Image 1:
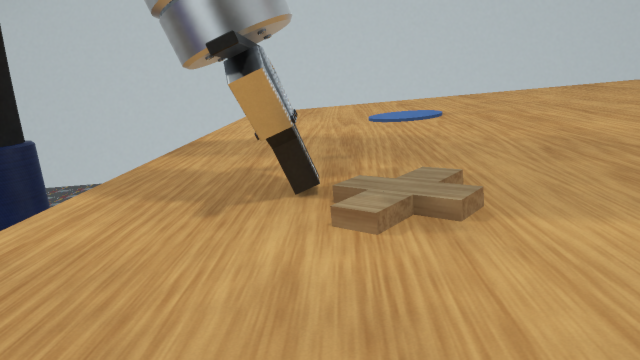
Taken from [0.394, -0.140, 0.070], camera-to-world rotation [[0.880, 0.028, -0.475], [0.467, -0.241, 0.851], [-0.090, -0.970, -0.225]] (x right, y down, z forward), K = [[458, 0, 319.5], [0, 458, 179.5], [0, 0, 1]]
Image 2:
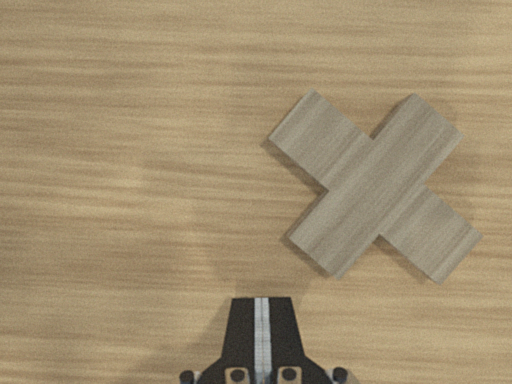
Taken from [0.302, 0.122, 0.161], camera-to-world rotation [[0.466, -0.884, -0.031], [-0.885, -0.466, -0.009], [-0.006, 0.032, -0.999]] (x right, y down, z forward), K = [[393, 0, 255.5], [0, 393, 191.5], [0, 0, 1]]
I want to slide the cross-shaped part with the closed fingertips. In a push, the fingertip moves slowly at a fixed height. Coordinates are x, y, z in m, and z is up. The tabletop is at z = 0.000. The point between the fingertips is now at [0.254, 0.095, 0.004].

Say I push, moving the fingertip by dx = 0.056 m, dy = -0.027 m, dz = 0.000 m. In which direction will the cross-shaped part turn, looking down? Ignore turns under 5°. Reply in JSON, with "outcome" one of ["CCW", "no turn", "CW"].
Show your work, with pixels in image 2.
The push goes from [261, 313] to [387, 221].
In image 2, it goes mostly right.
The center of mass is at [372, 186].
The push's line passes below the center of mass.
Pushing right, below the center of mass, turns it counterclockwise.
Answer: {"outcome": "CCW"}

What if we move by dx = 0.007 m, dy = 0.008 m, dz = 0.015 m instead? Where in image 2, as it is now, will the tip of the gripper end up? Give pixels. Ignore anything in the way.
[251, 299]

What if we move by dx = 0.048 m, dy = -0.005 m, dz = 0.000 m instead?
[328, 213]

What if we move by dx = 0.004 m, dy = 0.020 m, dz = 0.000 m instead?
[221, 281]

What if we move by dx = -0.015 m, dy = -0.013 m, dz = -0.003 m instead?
[272, 358]
